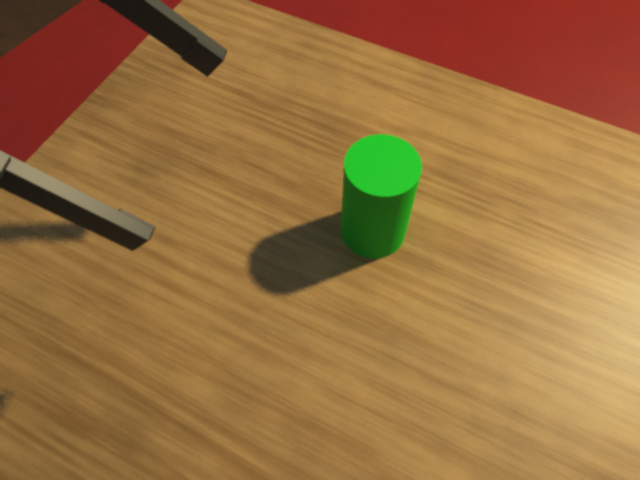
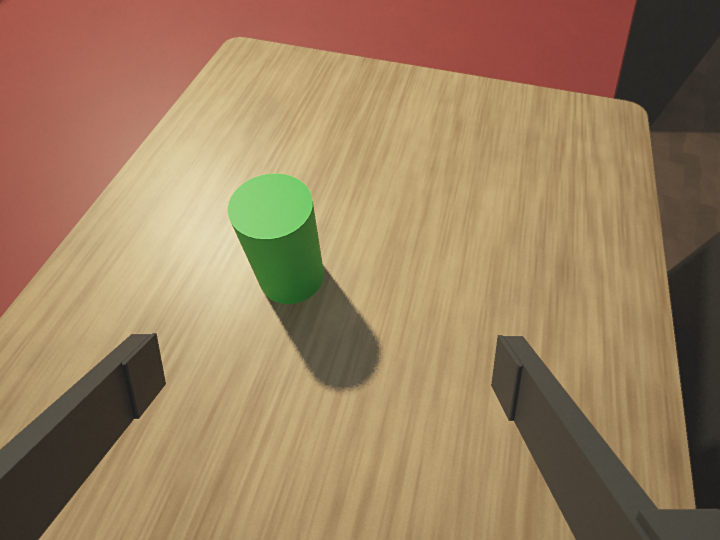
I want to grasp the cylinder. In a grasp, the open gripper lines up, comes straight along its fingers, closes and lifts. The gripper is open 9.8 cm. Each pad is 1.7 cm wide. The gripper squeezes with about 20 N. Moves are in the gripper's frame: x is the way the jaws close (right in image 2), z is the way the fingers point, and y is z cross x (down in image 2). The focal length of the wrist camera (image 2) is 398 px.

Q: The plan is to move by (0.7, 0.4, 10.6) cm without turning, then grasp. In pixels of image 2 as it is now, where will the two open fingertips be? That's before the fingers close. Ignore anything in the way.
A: (266, 261) and (445, 262)

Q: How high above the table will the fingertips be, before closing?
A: 3.6 cm

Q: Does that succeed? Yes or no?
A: No
